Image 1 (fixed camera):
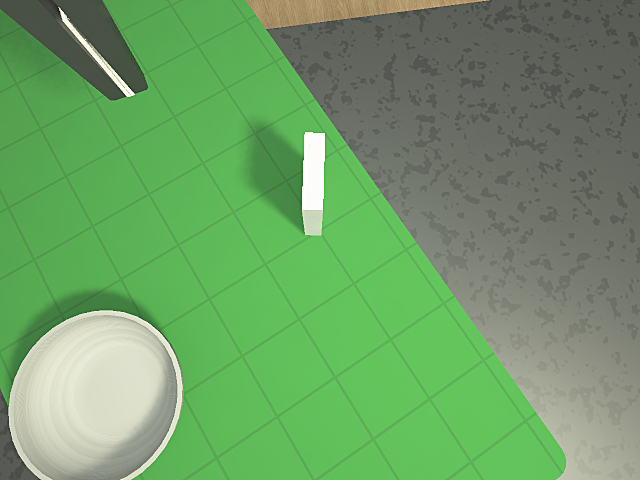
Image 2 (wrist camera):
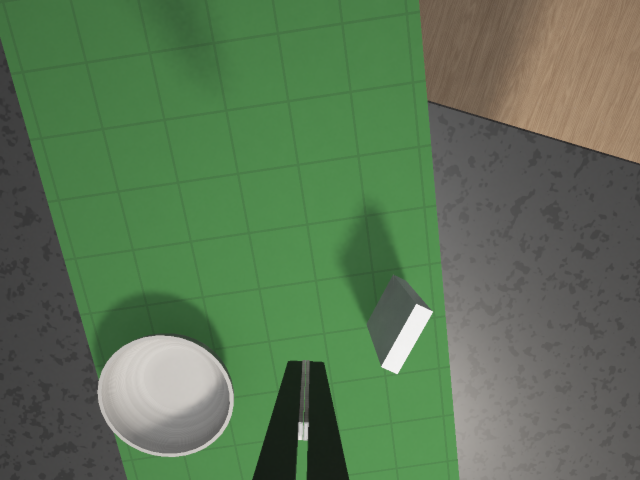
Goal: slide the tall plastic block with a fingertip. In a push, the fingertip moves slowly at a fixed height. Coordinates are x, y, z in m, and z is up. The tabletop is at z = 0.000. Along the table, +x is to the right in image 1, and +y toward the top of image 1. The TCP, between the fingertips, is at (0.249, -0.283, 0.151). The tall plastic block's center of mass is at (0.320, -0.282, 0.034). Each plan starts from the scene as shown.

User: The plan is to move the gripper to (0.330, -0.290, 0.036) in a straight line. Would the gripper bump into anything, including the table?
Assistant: Yes.

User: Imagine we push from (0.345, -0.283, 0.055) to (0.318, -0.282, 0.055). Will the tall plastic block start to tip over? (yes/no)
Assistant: yes

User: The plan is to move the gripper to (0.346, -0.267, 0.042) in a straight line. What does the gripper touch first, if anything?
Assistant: The tall plastic block
